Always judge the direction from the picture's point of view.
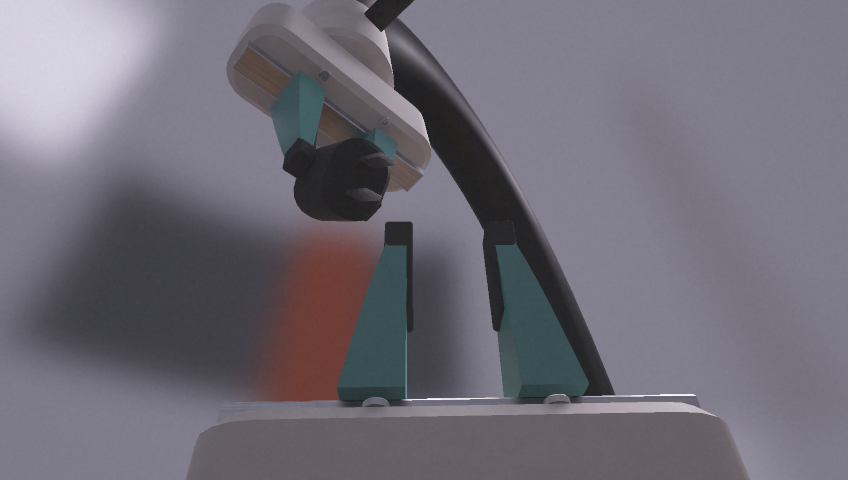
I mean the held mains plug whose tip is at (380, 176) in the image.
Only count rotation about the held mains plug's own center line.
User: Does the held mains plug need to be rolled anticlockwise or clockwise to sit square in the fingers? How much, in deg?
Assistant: 6.0 degrees clockwise
